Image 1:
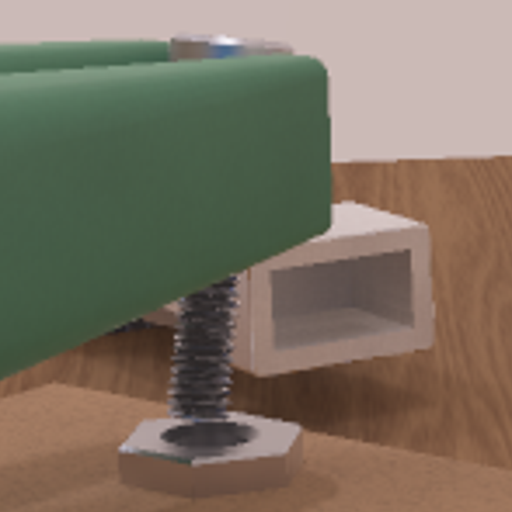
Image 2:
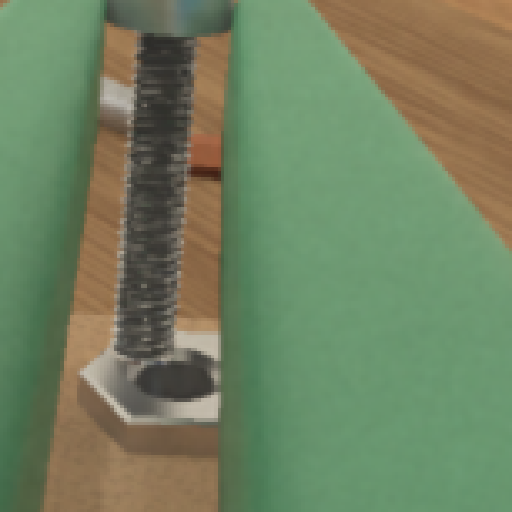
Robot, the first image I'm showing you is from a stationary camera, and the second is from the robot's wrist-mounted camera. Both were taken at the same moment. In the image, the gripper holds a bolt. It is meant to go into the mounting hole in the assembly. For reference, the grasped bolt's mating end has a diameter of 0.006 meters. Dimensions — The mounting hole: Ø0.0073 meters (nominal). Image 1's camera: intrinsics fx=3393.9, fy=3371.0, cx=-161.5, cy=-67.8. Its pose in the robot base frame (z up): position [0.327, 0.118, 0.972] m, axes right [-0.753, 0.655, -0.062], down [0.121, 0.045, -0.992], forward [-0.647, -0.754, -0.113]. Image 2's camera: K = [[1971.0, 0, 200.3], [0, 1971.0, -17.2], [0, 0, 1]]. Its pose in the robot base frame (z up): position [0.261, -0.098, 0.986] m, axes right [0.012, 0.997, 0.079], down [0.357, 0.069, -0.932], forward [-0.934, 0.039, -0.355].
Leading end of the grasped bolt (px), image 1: (197, 418)
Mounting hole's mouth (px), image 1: (210, 434)
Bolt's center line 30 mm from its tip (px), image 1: (227, 96)
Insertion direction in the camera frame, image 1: [0.06, 0.99, 0.11]
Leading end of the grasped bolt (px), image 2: (142, 354)
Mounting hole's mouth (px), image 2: (176, 373)
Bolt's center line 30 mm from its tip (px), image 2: (167, 33)
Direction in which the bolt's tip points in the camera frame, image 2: [-0.08, 0.98, 0.16]
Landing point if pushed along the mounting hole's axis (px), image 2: (141, 361)
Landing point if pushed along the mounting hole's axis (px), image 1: (197, 425)

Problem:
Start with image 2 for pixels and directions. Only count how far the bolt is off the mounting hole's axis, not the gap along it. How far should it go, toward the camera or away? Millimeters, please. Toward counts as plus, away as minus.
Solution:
+1.5 mm

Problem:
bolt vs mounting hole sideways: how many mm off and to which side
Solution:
3.2 mm, left

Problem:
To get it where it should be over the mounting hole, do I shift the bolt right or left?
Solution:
right

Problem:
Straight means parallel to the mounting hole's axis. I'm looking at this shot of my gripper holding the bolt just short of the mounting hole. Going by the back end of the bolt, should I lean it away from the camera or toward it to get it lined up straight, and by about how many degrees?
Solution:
Toward the camera, 11.6°

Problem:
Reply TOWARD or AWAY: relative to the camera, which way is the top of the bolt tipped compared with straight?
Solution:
AWAY
